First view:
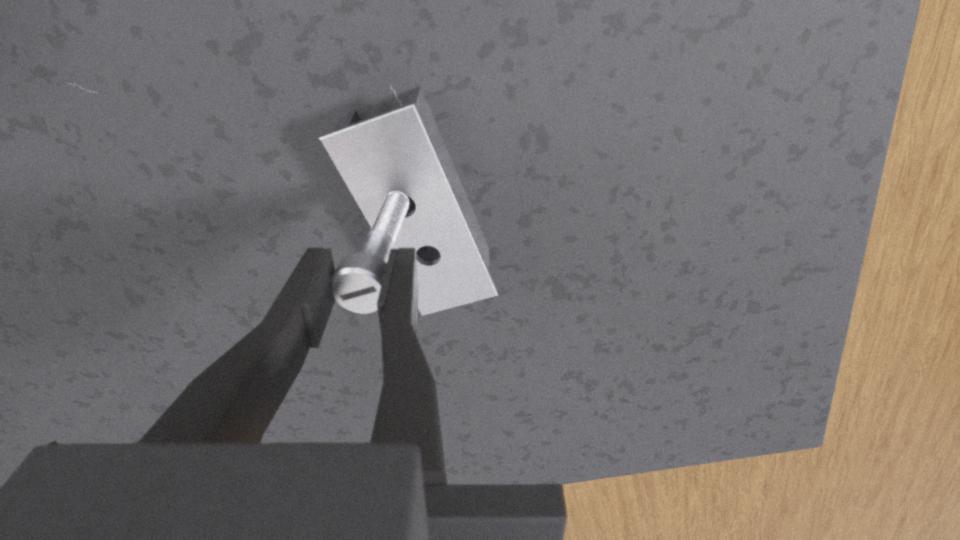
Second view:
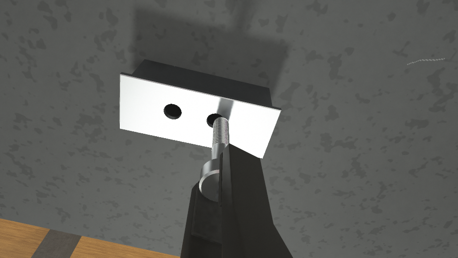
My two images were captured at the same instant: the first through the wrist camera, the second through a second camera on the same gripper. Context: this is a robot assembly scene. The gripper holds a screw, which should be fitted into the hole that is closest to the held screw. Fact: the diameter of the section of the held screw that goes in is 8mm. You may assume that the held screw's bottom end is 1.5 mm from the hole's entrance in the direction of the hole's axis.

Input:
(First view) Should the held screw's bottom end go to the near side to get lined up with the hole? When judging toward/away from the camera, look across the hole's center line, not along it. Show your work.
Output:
The first view: tip at (397, 201), hole at (402, 206)
The second view: tip at (221, 123), hole at (215, 121)
Let g be the gap along the axis, d the offset away from the first view's camera, and s the offset to the right in the first view
s ≈ -1.9 mm
In the first view it looks -1.3 mm out along the axis: 0.53 g + 0.85 d + 0.01 s = -1.3
In the second view it looks 0.9 mm out along the axis: 0.54 g - 0.54 d + 0.65 s = 0.9
Solving: g = 1.5 mm, d = -2.4 mm
So: no
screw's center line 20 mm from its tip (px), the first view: (383, 234)
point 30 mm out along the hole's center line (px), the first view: (390, 260)
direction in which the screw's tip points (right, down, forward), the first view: [0.09, -0.60, 0.80]
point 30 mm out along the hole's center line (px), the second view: (209, 159)
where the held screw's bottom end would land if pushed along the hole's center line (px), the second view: (221, 122)
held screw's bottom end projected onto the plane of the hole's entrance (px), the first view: (398, 198)
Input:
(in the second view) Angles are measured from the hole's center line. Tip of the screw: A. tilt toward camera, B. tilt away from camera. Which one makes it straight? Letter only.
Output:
A
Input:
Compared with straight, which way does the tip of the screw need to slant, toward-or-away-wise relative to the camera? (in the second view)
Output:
Toward the camera
